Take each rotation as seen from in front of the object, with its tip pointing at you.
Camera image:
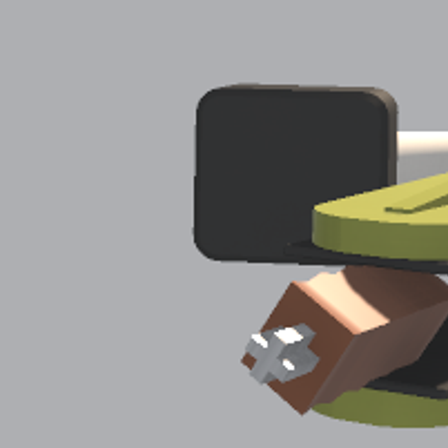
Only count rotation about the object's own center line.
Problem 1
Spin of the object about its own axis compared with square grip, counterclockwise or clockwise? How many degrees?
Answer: Clockwise, 32°

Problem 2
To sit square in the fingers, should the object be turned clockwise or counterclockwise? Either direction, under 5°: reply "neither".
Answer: Counterclockwise
